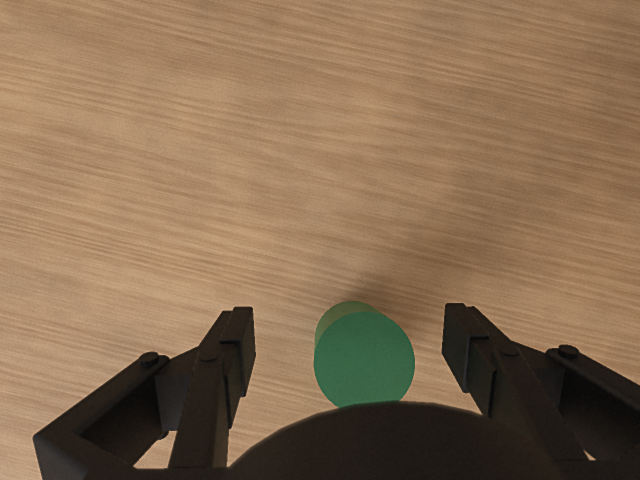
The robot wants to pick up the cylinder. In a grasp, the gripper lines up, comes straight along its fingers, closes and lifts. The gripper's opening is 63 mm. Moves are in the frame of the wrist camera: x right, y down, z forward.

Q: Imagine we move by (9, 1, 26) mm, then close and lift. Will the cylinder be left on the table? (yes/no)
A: no
